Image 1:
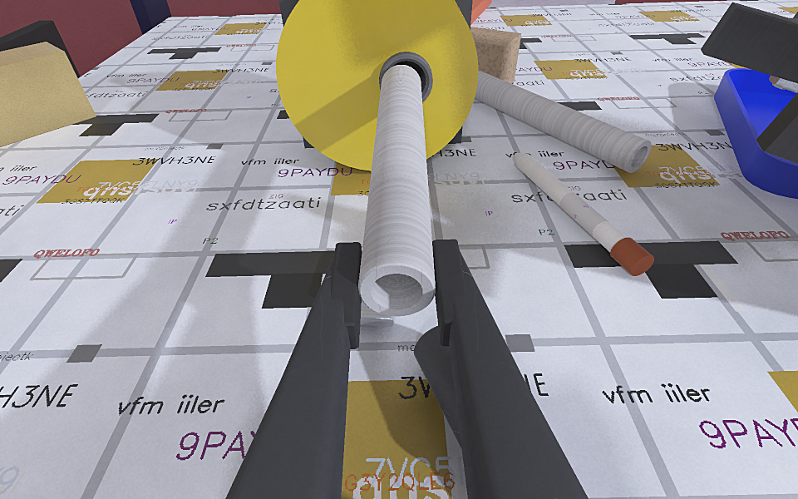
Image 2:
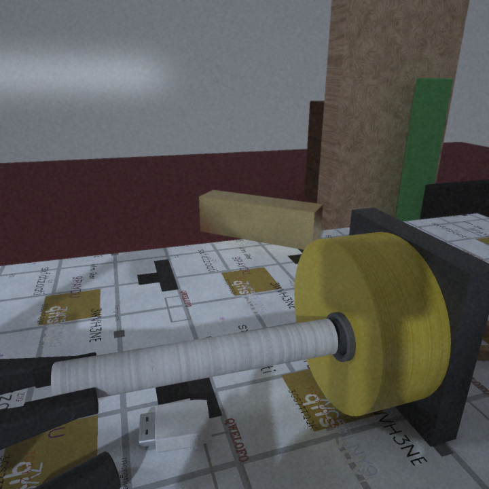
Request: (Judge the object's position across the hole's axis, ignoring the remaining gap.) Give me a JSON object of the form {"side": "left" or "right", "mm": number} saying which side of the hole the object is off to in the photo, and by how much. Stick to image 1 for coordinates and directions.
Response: {"side": "left", "mm": 2}
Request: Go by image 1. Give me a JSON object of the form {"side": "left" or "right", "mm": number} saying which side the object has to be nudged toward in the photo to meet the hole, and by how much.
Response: {"side": "right", "mm": 2}
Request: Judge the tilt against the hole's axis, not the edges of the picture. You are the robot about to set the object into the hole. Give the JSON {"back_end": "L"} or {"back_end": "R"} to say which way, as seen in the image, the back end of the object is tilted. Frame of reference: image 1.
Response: {"back_end": "L"}
